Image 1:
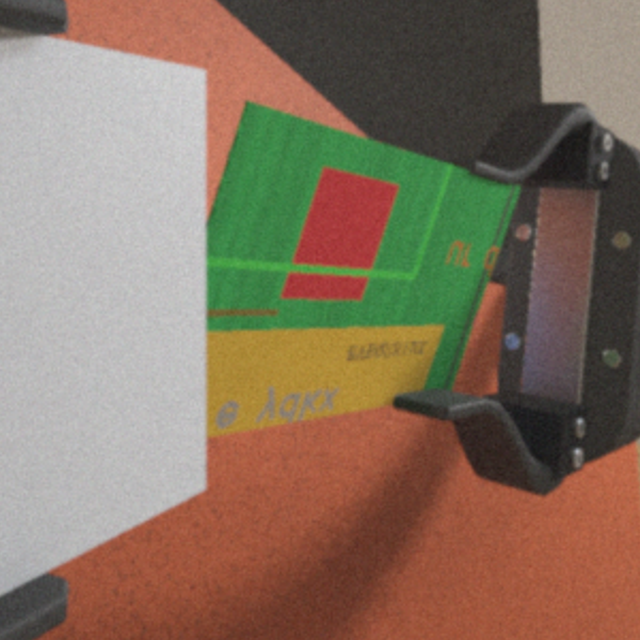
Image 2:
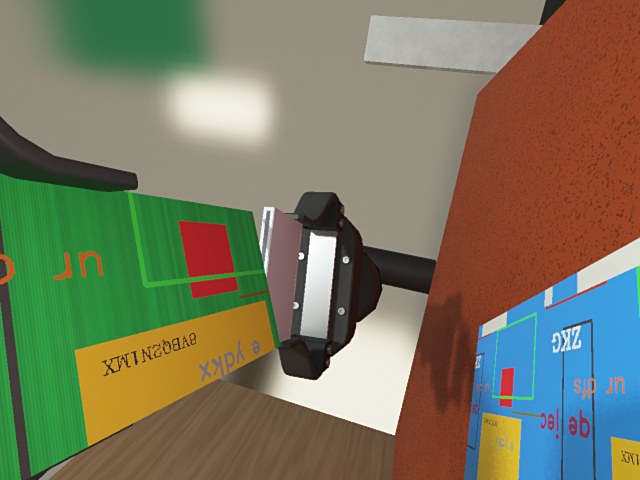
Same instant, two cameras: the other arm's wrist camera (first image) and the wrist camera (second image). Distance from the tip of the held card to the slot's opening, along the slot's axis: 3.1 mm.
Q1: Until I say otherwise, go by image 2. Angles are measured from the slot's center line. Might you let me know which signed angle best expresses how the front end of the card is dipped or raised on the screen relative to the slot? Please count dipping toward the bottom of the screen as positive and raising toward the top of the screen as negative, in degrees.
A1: -8.0°

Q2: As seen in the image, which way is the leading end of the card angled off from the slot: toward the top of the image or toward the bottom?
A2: top
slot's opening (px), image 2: (260, 276)
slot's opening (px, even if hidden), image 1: (193, 278)
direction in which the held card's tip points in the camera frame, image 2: [0.41, 0.02, 0.91]
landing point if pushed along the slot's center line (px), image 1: (173, 278)
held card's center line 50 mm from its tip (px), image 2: (160, 293)
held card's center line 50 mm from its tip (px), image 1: (396, 286)
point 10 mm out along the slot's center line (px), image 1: (242, 271)

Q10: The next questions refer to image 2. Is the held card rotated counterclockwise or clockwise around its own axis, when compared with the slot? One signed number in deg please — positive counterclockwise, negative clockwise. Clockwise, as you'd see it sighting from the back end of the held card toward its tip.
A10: 17.6

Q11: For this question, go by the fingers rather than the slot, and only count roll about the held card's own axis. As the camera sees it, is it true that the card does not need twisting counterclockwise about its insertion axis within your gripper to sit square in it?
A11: Yes

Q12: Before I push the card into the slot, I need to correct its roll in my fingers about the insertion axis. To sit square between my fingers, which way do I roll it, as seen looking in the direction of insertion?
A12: Clockwise
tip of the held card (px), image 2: (265, 277)

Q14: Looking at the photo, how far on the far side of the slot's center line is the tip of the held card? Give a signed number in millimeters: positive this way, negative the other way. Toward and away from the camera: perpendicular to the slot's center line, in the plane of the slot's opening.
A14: -3.6

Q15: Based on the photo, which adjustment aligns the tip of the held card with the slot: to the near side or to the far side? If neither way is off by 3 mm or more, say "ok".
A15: far side
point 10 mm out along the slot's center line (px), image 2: (249, 275)

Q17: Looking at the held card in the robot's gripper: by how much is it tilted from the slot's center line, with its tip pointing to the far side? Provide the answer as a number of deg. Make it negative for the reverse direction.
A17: -8.2

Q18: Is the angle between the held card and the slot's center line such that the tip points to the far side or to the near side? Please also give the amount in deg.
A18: near side, 8.2 degrees
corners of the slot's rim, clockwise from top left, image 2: (266, 211), (270, 211), (254, 345), (250, 344)
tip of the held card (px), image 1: (190, 276)
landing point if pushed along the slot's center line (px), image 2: (268, 277)

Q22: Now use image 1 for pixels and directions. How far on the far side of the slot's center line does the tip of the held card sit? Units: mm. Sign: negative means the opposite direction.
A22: 3.6
